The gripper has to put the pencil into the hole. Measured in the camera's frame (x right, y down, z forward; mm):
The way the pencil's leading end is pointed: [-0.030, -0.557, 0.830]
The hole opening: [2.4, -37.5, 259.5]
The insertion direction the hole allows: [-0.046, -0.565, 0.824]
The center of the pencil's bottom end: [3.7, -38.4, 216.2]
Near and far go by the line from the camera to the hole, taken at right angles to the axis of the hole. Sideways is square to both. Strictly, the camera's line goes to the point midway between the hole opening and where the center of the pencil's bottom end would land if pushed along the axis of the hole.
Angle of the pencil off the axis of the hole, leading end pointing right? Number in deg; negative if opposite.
1
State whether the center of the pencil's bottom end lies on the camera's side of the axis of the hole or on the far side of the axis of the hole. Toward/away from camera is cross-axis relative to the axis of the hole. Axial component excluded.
Camera's side
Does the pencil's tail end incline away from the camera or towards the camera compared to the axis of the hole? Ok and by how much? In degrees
Towards, 1°
